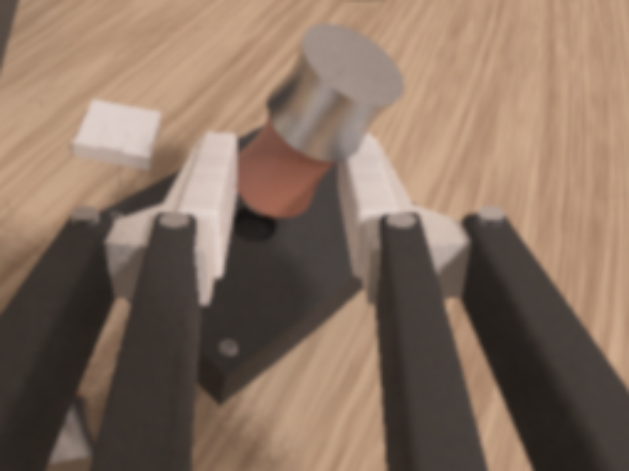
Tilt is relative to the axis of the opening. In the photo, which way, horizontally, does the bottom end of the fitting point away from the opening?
Left

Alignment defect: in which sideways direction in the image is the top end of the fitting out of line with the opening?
Right

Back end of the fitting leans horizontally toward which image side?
Right

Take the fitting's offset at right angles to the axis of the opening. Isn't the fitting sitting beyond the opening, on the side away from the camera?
No

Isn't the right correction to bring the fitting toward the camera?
No
